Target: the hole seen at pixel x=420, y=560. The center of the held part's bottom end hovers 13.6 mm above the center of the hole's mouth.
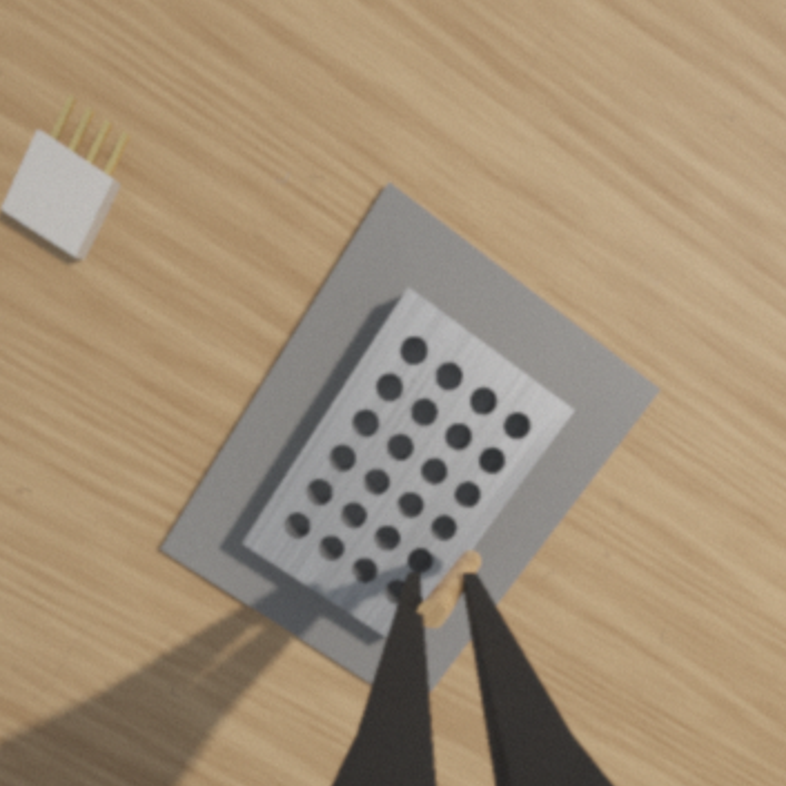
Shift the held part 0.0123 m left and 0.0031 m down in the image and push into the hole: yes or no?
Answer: No. Swing the held part's tail end 14.2° right, pivoting on its tip. Then make that move, and push it straight in.
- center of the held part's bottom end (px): [470, 561]
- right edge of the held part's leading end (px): [481, 561]
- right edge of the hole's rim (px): [433, 560]
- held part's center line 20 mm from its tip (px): [456, 579]
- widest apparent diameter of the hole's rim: 26 px
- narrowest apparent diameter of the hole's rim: 26 px
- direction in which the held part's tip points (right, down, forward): [0.25, -0.25, 0.94]
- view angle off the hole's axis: 13.7°
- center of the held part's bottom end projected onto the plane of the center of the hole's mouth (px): [465, 549]
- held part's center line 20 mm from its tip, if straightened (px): [478, 581]
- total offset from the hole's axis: 0.0127 m
